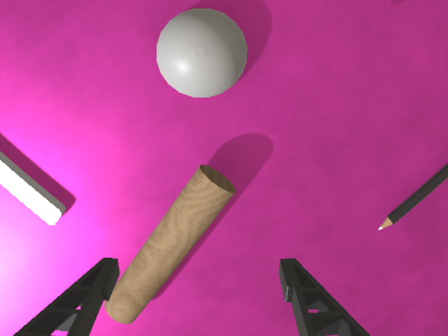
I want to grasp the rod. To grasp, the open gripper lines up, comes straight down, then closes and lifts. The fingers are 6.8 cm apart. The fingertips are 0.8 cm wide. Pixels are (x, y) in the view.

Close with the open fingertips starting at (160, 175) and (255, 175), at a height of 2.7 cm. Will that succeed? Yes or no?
No
